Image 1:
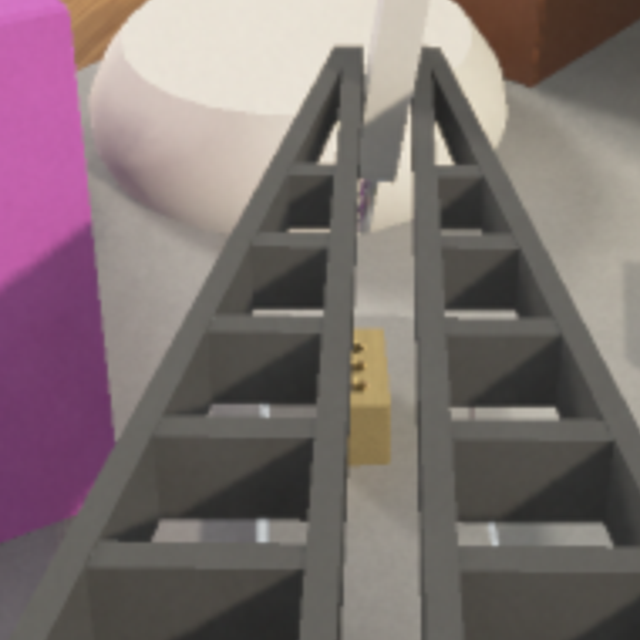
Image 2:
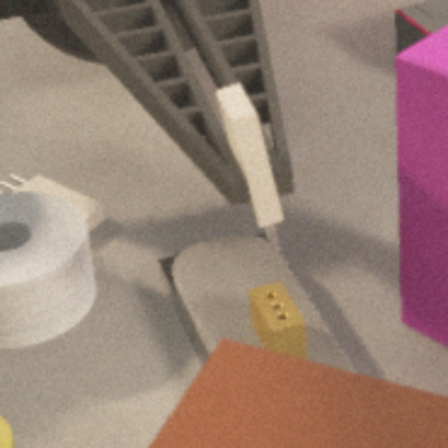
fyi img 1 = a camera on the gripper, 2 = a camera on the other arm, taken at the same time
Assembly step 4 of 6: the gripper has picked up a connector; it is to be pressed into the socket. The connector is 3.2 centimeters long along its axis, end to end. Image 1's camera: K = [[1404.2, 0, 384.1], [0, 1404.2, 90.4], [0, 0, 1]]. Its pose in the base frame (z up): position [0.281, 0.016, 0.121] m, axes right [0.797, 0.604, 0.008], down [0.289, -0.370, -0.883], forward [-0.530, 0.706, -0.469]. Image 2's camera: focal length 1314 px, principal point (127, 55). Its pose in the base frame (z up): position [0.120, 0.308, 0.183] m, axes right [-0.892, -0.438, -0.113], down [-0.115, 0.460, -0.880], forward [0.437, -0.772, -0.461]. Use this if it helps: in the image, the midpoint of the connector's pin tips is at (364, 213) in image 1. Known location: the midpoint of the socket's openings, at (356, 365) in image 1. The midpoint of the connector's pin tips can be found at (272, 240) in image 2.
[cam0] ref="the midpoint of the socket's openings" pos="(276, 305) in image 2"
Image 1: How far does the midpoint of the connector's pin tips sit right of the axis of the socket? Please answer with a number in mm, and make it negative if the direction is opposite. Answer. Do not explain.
1
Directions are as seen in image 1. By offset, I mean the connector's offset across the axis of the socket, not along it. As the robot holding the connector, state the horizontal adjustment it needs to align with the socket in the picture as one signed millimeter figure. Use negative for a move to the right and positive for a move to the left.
+1 mm
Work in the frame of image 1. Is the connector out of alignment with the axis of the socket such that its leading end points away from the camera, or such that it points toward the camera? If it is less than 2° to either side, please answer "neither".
neither
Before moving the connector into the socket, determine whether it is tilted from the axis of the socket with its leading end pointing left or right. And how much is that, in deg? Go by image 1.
left, 9°
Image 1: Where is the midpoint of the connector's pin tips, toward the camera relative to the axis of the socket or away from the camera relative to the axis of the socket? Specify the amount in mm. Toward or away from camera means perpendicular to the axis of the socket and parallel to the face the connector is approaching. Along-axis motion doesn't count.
away, 4 mm
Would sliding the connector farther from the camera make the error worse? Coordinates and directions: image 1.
Yes
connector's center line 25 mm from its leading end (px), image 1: (400, 12)
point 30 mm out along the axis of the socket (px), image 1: (356, 141)
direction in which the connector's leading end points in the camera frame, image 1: [-0.16, 0.87, 0.46]
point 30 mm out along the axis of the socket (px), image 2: (266, 178)
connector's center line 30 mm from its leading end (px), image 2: (237, 109)
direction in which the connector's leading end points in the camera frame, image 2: [0.26, 0.84, 0.48]
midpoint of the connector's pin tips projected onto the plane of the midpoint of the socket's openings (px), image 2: (277, 318)
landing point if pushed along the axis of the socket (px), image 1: (364, 345)
